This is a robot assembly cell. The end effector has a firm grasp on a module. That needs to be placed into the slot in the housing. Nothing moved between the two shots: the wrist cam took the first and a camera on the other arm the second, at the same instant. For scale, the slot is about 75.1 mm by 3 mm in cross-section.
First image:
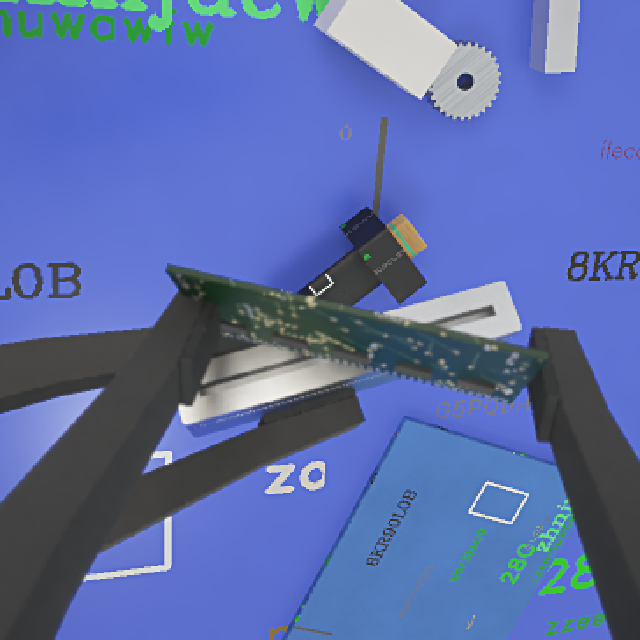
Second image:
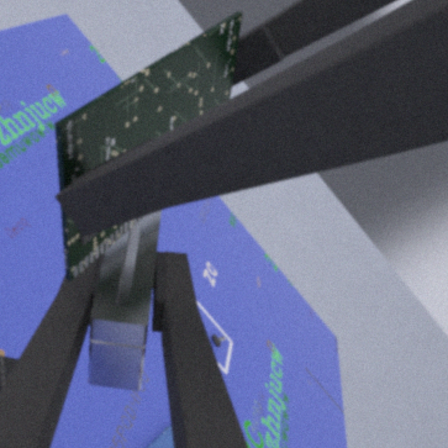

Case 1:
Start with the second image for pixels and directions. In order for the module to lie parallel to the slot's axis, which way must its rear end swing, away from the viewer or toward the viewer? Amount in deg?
5° away
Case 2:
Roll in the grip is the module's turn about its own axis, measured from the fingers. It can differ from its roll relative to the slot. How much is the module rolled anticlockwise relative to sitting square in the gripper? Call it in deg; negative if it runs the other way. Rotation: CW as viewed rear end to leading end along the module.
-8
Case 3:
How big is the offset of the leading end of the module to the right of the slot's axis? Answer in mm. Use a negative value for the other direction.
+5
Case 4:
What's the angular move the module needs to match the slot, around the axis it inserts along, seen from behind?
31 degrees counterclockwise
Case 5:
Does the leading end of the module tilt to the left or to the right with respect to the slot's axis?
right
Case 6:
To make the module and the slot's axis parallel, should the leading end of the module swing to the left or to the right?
left
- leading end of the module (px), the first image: x=357, y=364
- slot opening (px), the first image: x=352, y=348
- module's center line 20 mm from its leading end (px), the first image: x=356, y=343
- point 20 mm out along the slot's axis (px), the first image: x=359, y=327
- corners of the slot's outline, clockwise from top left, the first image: x=199, y=384, x=491, y=304, x=495, y=315, x=201, y=396
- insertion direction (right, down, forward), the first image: [-0.10, 0.37, 0.92]
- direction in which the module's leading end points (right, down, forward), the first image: [0.00, 0.38, 0.93]
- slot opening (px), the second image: x=137, y=212
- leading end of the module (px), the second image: x=155, y=203
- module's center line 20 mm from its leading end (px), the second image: x=159, y=145
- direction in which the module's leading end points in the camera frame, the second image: [-0.03, 0.78, 0.62]
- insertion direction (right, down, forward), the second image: [-0.07, 0.83, 0.55]
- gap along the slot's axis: 4 mm
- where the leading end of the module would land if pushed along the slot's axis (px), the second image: x=154, y=215
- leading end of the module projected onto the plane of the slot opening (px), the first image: x=356, y=367
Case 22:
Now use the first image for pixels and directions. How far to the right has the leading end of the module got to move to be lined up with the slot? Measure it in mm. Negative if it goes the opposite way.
-1
